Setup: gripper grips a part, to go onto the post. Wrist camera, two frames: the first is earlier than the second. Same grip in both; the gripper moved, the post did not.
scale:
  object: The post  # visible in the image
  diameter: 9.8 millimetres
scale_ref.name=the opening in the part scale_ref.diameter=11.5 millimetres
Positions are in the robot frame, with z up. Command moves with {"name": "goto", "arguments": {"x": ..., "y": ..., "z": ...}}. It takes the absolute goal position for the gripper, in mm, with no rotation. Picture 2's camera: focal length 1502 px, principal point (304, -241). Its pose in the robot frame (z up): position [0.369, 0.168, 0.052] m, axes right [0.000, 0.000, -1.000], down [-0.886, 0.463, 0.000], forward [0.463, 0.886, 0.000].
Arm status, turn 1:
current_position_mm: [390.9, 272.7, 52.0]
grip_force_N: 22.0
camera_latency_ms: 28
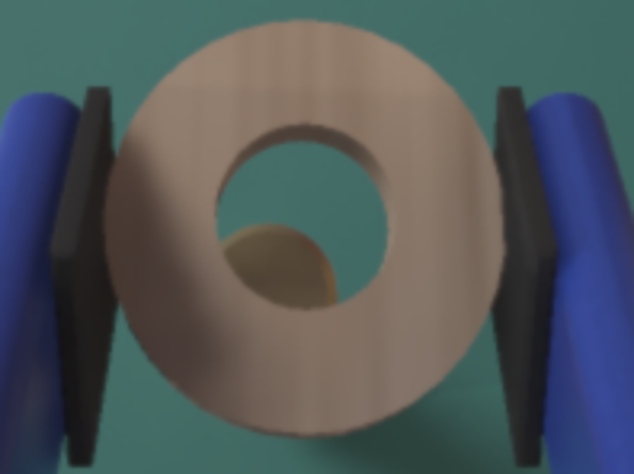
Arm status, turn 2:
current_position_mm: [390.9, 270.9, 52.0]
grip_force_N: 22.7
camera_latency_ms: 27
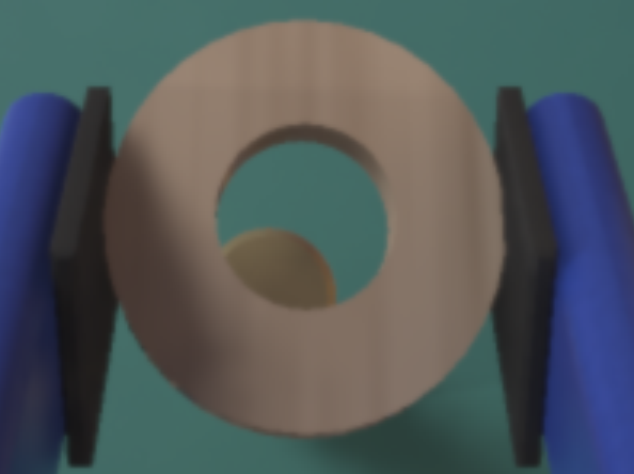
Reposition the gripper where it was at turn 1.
{"name": "goto", "arguments": {"x": 390.9, "y": 272.7, "z": 52.0}}
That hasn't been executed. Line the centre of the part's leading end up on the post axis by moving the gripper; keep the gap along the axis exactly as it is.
{"name": "goto", "arguments": {"x": 388.0, "y": 270.9, "z": 54.4}}
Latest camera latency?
27 ms
